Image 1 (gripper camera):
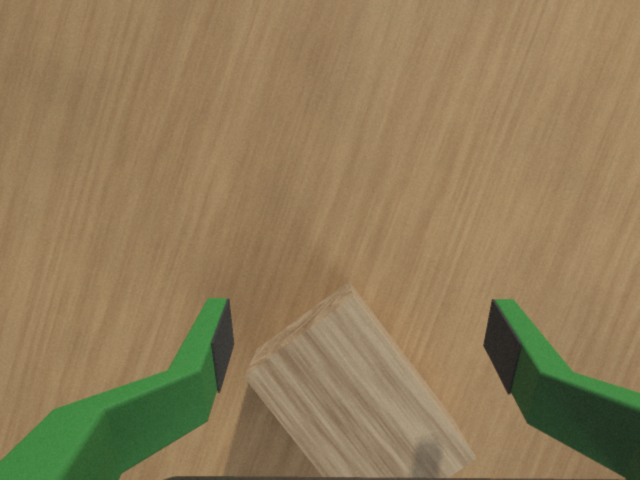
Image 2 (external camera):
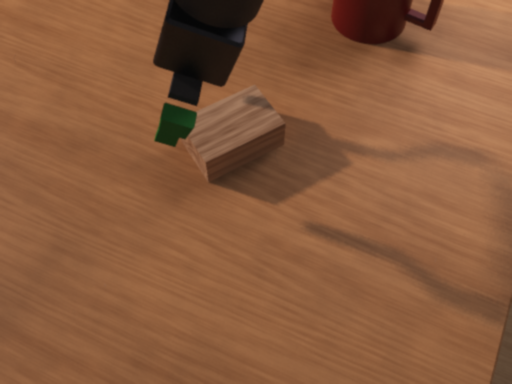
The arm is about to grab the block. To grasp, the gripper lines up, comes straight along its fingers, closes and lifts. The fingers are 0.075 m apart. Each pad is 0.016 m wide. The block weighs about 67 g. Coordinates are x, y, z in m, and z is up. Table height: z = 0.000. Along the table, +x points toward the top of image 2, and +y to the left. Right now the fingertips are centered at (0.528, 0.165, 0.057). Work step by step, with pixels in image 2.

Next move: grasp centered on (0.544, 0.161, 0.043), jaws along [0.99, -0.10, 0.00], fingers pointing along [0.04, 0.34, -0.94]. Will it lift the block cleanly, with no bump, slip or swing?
Open fingertips: (176, 132) and (191, 62)
Their height above the table: 0.043 m
Way in: clear.
Between the pads: nothing. They close 0.010 m short of it.
Answer: No
